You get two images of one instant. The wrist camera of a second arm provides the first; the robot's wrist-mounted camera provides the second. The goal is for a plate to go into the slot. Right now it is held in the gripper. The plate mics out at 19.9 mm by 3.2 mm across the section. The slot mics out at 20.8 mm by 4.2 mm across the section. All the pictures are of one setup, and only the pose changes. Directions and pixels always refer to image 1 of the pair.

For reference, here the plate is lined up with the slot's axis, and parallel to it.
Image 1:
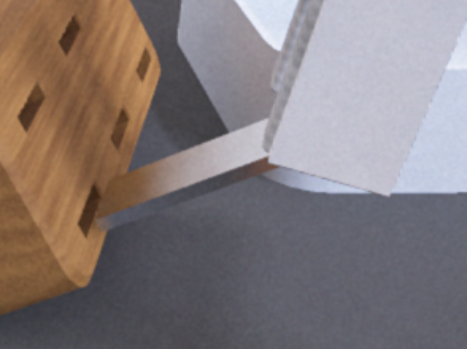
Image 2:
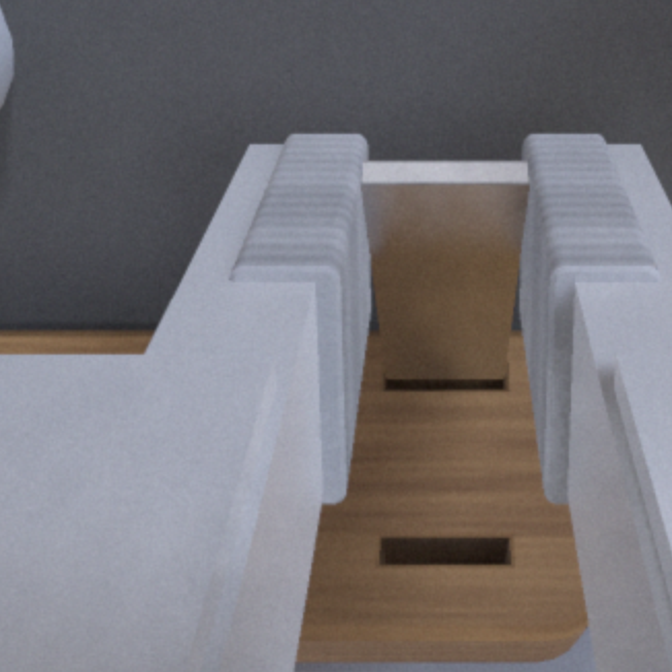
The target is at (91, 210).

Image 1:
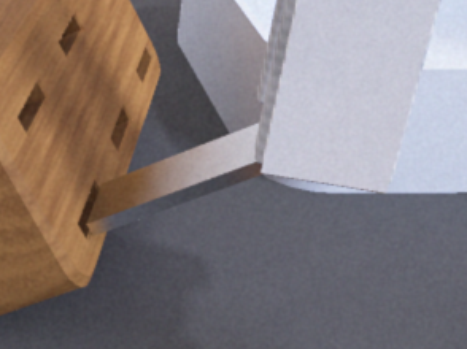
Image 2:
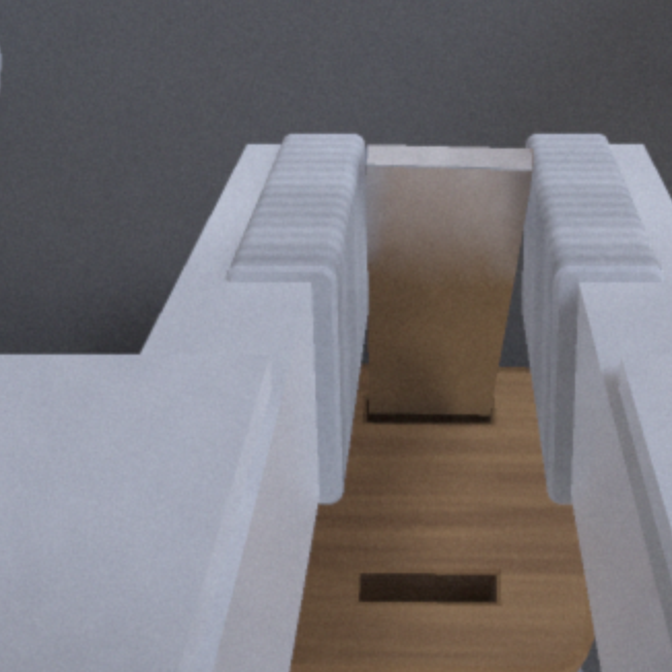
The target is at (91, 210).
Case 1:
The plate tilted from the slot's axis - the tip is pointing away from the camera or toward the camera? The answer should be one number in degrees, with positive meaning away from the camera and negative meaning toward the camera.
0
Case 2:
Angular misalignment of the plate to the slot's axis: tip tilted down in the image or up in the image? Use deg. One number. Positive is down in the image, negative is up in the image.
0
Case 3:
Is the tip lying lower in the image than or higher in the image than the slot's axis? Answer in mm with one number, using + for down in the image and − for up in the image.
+0.2
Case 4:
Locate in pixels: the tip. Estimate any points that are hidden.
(96, 209)
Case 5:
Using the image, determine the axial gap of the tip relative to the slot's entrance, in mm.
1.2 mm

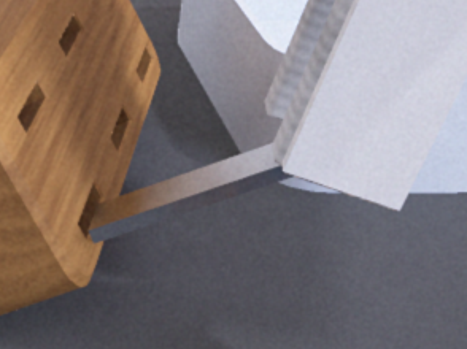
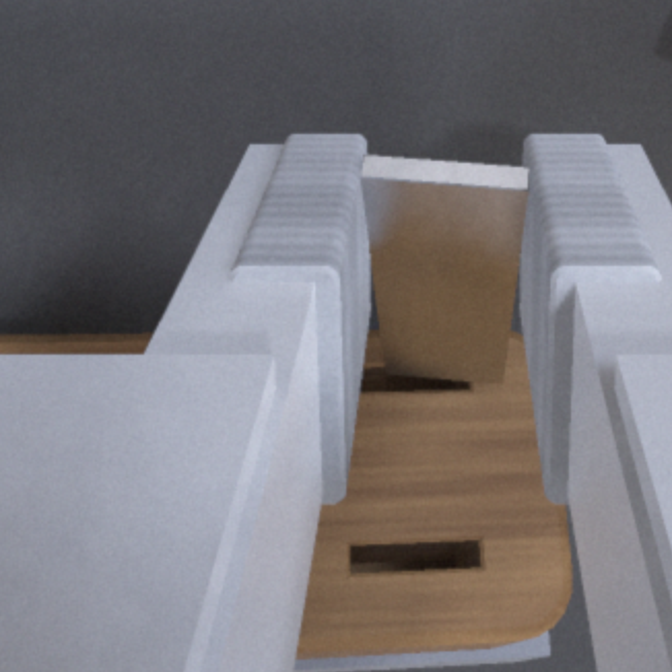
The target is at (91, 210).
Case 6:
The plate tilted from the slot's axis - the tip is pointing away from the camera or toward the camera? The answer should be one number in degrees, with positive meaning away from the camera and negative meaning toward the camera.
-9
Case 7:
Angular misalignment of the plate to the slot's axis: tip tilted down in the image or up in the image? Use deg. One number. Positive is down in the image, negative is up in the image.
-1
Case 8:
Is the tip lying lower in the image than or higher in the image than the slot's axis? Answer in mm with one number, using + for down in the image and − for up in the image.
+3.1
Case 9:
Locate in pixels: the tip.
(94, 223)
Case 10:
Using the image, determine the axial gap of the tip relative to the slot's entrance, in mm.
1.6 mm

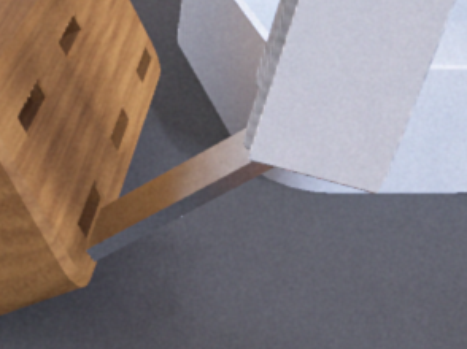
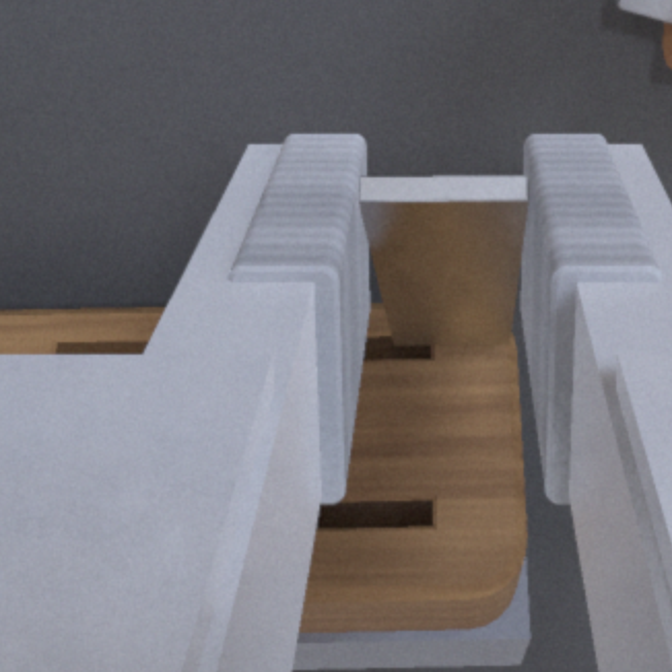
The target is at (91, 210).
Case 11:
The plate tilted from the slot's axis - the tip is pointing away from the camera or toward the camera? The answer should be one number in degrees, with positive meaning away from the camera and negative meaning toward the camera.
+2
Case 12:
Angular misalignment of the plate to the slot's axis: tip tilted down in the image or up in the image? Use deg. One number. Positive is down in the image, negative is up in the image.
+8
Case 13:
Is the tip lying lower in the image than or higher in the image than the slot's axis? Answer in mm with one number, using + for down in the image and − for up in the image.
+5.5
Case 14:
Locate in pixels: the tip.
(96, 234)
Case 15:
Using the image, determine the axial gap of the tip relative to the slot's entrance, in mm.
4.0 mm

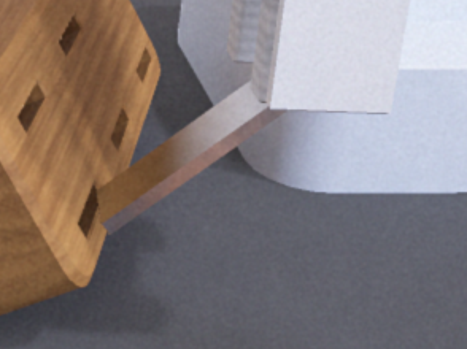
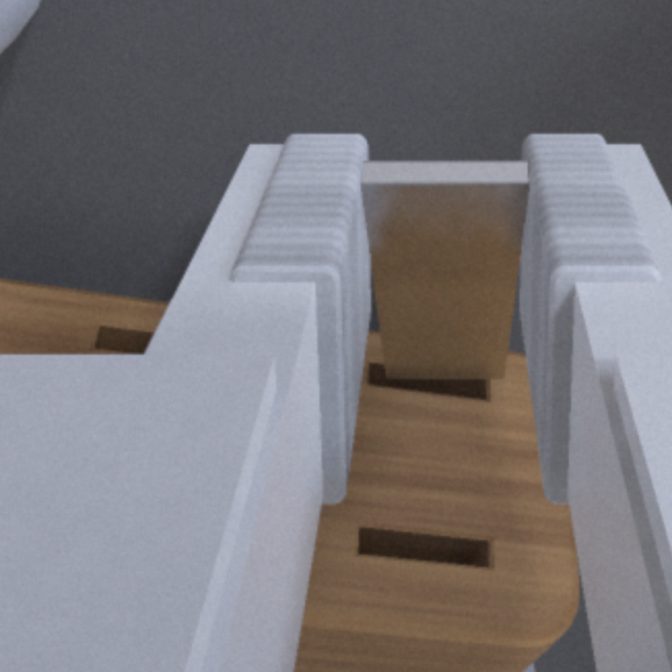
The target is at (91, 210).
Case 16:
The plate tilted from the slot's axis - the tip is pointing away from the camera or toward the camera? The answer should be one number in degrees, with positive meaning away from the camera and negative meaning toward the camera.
-10
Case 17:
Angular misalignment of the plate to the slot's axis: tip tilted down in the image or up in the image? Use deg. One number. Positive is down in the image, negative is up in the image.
+15
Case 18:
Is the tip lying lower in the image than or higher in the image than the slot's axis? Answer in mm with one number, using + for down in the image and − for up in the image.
+1.3
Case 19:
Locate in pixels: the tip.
(102, 212)
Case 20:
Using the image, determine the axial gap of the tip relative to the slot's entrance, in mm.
2.9 mm
